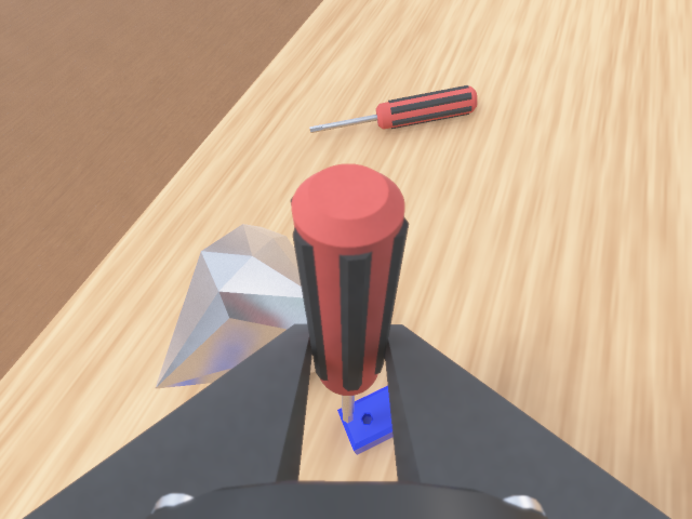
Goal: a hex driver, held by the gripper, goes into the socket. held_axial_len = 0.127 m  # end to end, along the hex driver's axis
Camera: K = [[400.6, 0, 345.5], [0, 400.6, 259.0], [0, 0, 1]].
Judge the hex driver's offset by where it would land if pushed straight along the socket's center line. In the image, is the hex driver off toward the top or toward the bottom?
Bottom
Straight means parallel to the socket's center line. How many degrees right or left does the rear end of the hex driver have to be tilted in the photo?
8° left.
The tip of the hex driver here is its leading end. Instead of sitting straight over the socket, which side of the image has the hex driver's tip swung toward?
Left
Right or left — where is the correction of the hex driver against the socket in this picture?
Right
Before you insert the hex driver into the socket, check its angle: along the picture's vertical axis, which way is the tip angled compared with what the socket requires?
Down
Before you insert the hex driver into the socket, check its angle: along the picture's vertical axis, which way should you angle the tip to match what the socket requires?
Up
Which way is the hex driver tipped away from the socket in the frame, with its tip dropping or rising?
dropping
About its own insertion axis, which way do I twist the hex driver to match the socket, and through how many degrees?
Counterclockwise, through 23 degrees.
